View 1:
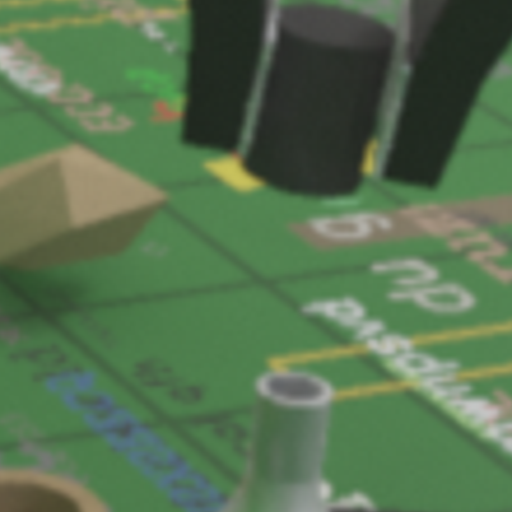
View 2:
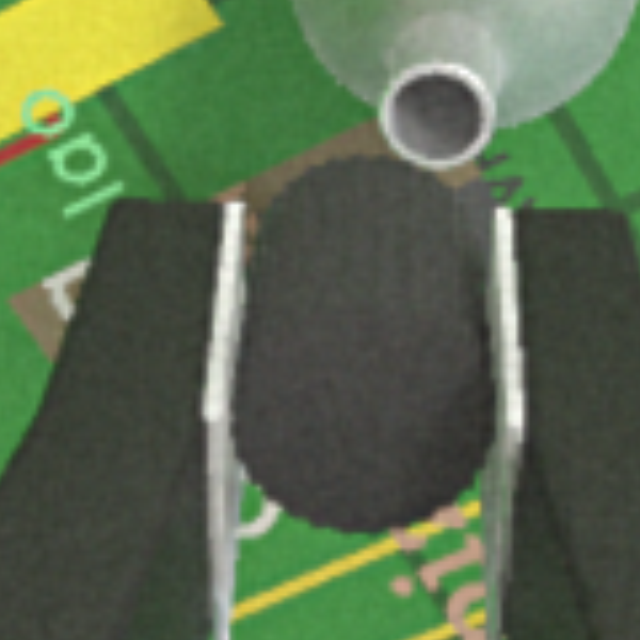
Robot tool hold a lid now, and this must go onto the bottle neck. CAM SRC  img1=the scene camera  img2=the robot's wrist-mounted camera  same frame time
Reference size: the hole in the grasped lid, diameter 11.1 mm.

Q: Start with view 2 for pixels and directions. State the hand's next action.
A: Tilt the lid's rear end 5 degrees left, pivoting on its leading end. Shift the lid 3 mm right and 2 mm farther from the camera. Then slide it straight on.
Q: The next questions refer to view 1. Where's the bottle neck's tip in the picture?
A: (294, 387)
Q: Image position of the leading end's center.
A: (299, 173)
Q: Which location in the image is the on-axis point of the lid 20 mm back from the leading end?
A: (331, 36)
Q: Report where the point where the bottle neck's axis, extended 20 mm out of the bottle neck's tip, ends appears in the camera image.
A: (312, 255)
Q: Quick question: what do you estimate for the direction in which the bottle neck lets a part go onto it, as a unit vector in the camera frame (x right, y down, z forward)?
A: [-0.03, 0.90, 0.44]
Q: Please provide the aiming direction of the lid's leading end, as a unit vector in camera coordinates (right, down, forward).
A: [-0.11, 0.89, 0.45]
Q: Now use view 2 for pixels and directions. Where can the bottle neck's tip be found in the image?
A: (436, 117)
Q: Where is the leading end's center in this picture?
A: (367, 258)
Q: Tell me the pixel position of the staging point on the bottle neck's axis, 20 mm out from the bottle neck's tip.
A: (418, 221)
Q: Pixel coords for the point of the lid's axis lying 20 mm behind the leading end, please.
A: (363, 409)
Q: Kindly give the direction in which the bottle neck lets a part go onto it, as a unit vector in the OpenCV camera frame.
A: [0.07, -0.35, 0.93]
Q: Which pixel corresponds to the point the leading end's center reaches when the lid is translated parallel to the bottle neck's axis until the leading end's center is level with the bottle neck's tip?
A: (403, 90)
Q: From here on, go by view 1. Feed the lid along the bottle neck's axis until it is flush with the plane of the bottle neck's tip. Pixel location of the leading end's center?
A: (273, 378)
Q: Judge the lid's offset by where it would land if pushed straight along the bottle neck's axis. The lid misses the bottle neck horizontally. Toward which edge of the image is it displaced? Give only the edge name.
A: left
